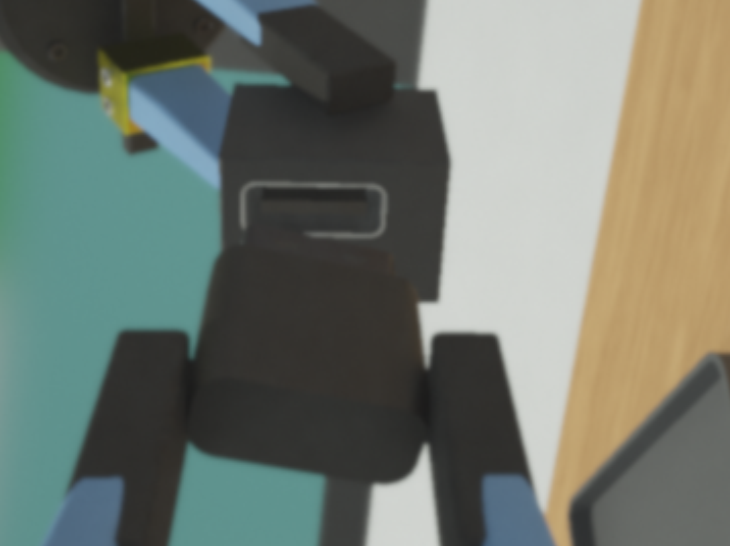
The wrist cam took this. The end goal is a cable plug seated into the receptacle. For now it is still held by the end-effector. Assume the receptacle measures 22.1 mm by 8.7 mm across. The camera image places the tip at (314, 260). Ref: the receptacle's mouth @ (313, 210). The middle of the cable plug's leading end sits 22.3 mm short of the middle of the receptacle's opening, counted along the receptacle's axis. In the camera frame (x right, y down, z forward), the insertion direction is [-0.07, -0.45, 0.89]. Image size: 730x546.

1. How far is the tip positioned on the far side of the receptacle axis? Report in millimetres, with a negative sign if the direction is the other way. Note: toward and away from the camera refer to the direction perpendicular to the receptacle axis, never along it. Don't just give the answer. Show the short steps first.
Tip at (314, 260), receptacle at (313, 210)
Gap along the axis ≈ 22.3 mm
Pushed straight in, it lands at (317, 182)
Its miss has a component of 27.7 px closer to the camera
Scale that way ≈ 5.36 px/mm
Offset = 27.7 / 5.36 = 5.2 mm
Answer: -5.2
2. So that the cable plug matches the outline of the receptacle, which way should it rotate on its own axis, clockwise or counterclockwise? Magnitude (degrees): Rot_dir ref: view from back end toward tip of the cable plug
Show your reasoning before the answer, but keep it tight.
Across its tip, its midline runs from (239, 245) to (387, 275)
Matched to the receptacle, that would run from (238, 259) to (390, 261)
So it's rolled about 13° clockwise
Answer: Counterclockwise, 13°
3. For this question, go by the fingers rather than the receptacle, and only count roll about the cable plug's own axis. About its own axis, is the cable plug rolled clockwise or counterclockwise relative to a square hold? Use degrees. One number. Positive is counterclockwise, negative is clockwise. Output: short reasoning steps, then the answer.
Across its tip, its midline runs from (239, 245) to (387, 275)
Square in the fingers, that would run from (238, 259) to (390, 261)
So it's rolled about 13° clockwise
Answer: -13
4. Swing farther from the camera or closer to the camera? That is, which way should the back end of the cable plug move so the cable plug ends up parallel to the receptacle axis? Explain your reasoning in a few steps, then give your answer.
If it were straight, the cable plug would be seen about 34° from end-on
It's seen about 31° from end-on
Its back end leans 34 - 31 = 3° closer to the camera, so its tip points farther from the camera
Answer: Farther
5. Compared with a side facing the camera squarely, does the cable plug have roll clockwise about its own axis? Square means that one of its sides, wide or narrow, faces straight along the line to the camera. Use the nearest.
Yes
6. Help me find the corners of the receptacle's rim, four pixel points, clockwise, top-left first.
(244, 185), (383, 188), (380, 234), (245, 231)
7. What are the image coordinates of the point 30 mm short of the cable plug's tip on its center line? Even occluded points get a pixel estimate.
(309, 396)
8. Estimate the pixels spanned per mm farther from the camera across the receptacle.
5.3
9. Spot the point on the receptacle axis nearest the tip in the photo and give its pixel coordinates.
(310, 290)
